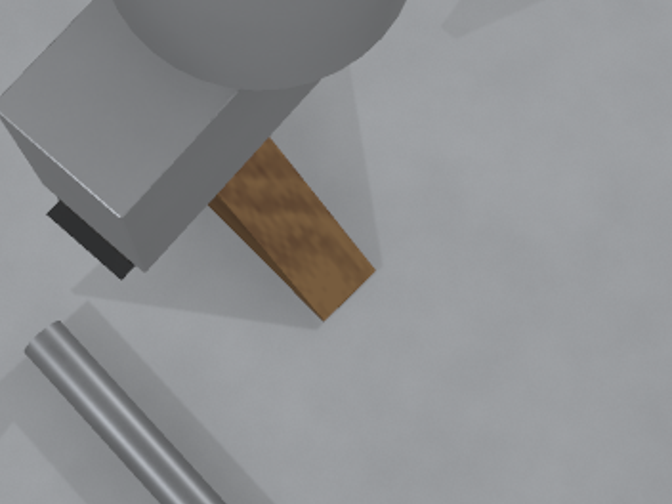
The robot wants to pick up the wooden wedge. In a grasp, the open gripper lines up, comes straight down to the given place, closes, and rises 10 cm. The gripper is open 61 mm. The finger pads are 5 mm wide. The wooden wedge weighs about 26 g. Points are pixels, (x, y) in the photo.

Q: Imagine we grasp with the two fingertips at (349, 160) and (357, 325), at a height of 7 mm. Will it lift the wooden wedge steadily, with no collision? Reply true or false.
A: false
